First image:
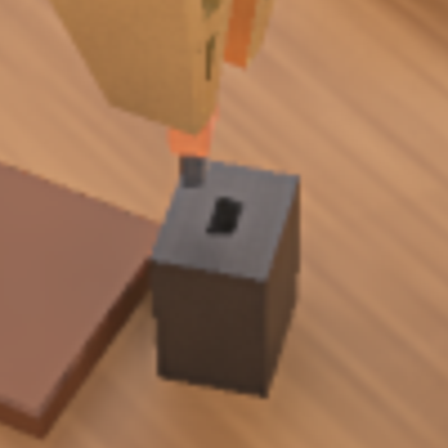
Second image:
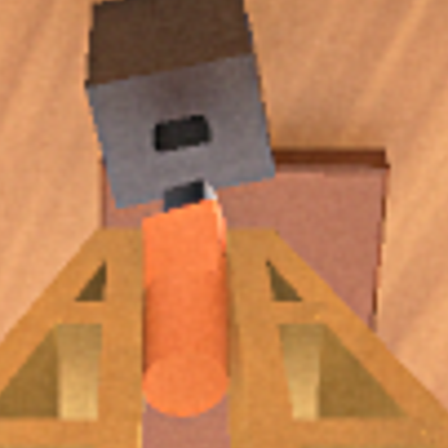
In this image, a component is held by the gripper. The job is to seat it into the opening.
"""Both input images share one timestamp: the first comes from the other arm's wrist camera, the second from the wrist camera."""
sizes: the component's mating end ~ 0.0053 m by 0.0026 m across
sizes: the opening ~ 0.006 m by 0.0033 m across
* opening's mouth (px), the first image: (225, 216)
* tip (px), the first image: (195, 172)
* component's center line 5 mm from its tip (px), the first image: (194, 142)
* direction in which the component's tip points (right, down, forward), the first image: [-0.07, 0.70, 0.71]
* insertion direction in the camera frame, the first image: [-0.06, 0.68, 0.73]
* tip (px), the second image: (187, 195)
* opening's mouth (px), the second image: (181, 133)
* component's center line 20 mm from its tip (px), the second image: (185, 304)
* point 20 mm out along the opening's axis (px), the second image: (185, 231)
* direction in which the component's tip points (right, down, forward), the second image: [0.02, -0.51, 0.86]
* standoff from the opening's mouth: 6.4 mm
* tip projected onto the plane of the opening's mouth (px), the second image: (185, 165)
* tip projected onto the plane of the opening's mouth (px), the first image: (197, 209)
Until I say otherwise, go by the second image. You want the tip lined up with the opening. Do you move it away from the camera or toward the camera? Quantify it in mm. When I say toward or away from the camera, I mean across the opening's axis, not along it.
toward, 3.5 mm
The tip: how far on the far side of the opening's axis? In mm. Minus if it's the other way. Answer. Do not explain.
3.5
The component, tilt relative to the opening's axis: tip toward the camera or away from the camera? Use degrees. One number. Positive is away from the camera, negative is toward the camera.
-0.3
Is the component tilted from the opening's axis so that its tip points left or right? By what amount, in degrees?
right, 1.4°
